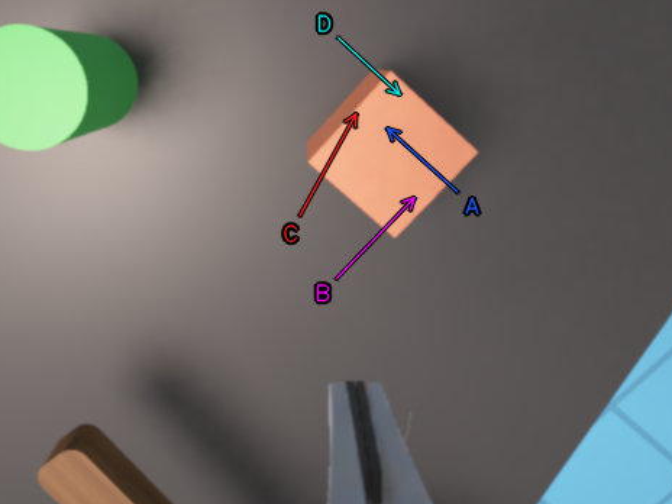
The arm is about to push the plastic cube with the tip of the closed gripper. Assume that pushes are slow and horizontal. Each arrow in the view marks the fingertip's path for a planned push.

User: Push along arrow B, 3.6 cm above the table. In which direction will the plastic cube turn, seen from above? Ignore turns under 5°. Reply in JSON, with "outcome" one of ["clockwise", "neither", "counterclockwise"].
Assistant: {"outcome": "counterclockwise"}
